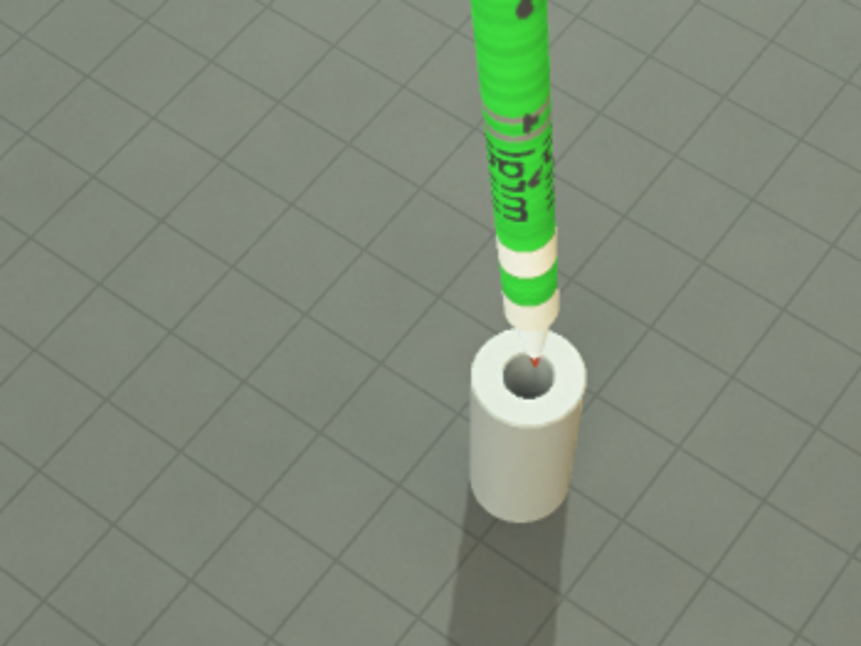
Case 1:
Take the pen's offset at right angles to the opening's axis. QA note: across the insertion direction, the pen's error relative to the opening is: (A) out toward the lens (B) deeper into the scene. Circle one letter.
A
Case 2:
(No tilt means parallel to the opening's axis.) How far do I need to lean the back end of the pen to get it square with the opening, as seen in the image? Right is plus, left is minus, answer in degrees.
5°
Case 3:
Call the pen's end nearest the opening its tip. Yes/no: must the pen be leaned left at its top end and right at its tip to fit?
no
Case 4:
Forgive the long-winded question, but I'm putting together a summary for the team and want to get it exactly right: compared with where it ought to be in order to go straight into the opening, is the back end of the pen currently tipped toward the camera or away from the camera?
Toward
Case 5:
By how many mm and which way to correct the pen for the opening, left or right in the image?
1 mm left
